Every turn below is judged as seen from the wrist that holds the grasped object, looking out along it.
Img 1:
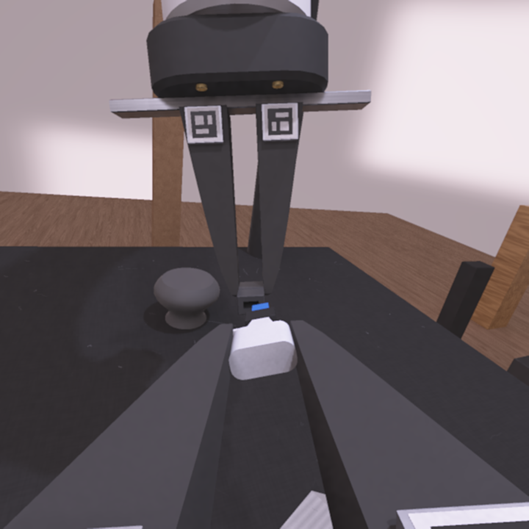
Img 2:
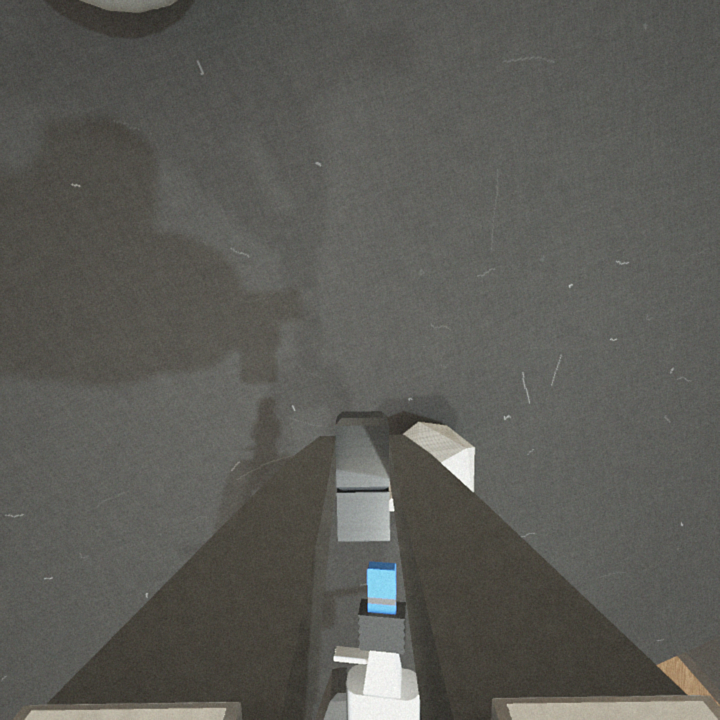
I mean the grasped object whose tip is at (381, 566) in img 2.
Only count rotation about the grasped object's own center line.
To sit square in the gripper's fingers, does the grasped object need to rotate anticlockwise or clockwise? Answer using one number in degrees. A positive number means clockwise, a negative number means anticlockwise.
8
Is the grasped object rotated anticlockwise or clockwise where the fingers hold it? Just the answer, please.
Anticlockwise
